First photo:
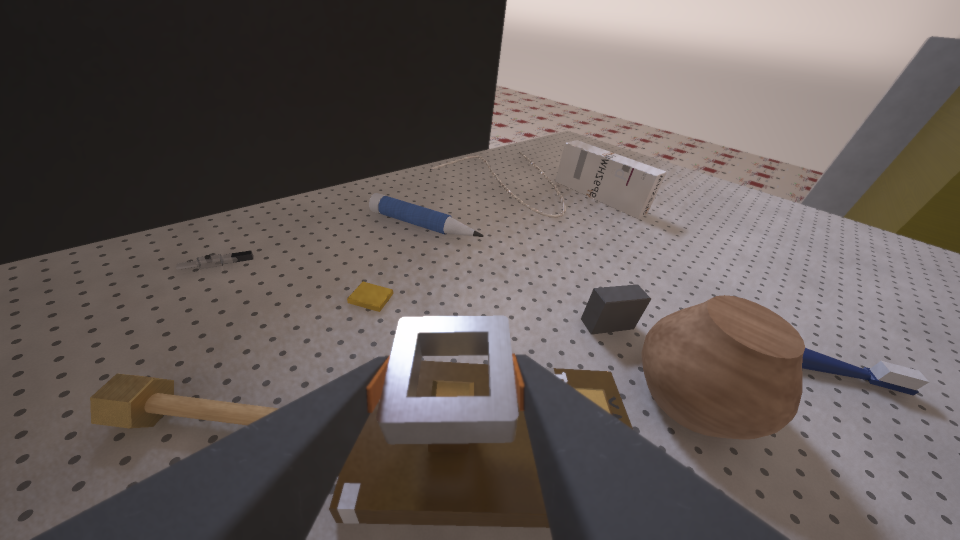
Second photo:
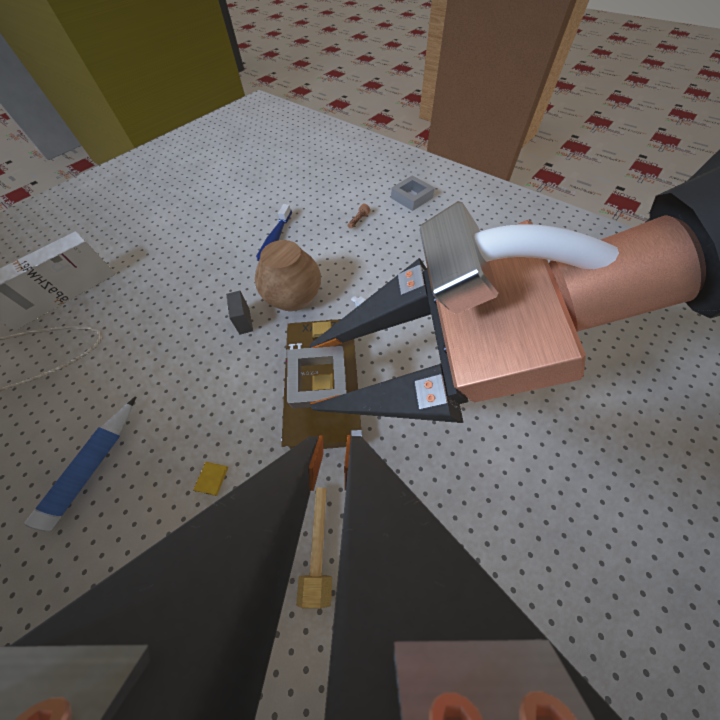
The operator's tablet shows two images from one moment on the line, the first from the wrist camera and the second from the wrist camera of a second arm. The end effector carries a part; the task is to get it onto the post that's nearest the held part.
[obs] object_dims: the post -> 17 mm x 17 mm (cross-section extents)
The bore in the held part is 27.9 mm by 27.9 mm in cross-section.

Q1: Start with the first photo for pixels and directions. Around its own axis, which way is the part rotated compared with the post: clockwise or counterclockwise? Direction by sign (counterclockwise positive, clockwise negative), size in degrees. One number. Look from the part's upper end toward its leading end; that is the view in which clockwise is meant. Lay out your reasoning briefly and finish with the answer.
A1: Across its leading end, its midline runs from [396, 385] to [510, 384]
Matched to the post, that would run from [396, 385] to [510, 384]
So it's rolled about 0°
Answer: 0

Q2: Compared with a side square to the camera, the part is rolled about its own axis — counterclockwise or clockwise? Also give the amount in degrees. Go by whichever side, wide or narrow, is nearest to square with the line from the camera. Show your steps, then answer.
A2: Across its leading end, its midline runs from [396, 385] to [510, 384]
Square to the camera, that would run from [395, 393] to [509, 377]
So it's rolled about 8° clockwise
Answer: Clockwise, 8°

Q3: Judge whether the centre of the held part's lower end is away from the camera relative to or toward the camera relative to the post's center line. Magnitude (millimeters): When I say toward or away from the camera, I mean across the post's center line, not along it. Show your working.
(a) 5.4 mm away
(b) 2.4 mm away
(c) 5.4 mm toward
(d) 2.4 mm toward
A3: The first photo: leading end at [453, 385], post at [452, 397]
The second photo: leading end at [318, 380], post at [322, 382]
Let g be the gap along the axis, d the offset away from the first photo's camera, and s the offset to the right in the first photo
s ≈ -0.2 mm
In the first photo it looks 4.4 mm out along the axis: 0.52 g + 0.85 d = 4.4
In the second photo it looks -2.4 mm across the axis (right is positive): -0.96 d + 0.28 s = -2.4
Solving: g = 4.5 mm, d = 2.4 mm
Answer: b

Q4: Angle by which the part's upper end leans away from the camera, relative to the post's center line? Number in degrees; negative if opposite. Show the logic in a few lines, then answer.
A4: Leading end at [453, 385]
10 mm back along its center line: [451, 369]
If it were straight, that would be at [454, 369]
The difference has a component of 0.5 px toward the camera
At about 2.28 px/mm, that's 0.5 / 2.28 = 0.2 mm
Its upper end leans asin(0.2 / 10) = 1° that way, so its leading end points away from the camera
Answer: -1
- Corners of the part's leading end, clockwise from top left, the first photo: [405, 341], [506, 339], [516, 442], [384, 444]
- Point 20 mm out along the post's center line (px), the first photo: [455, 365]
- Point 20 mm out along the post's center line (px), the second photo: [318, 370]
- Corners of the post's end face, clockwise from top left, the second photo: [314, 376], [329, 374], [330, 388], [314, 390]
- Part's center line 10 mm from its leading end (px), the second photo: [316, 375]
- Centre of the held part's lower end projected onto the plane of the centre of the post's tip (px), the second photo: [319, 382]
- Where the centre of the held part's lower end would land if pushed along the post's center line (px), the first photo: [452, 391]
